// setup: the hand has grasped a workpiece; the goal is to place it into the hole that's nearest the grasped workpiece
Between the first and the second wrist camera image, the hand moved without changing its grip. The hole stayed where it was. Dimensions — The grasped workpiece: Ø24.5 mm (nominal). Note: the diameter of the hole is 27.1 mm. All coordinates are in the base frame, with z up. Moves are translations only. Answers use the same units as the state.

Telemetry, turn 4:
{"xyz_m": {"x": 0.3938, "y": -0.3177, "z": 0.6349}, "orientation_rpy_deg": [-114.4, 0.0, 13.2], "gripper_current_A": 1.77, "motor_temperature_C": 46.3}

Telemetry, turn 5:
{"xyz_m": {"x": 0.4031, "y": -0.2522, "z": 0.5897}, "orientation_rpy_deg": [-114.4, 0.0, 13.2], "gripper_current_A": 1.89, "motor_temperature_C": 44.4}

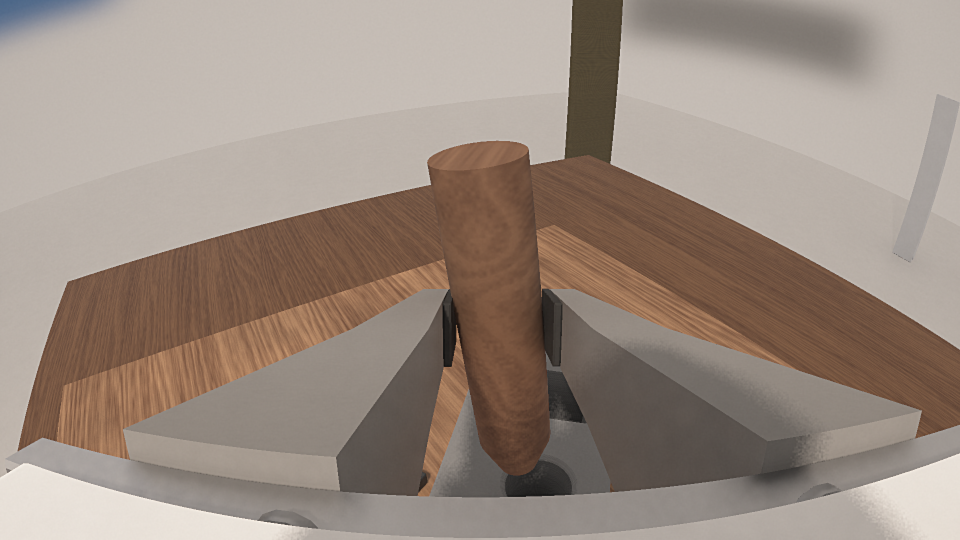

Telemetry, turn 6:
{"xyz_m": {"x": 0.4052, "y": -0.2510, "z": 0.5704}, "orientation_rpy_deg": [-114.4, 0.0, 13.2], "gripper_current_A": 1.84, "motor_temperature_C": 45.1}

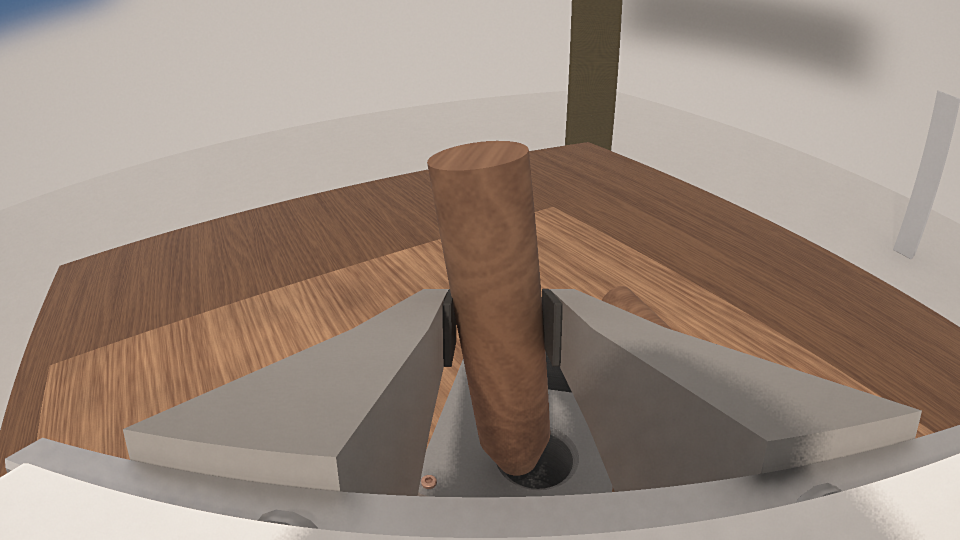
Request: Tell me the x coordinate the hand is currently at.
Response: 0.4052 m

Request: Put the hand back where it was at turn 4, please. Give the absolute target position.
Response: {"x": 0.3938, "y": -0.3177, "z": 0.6349}
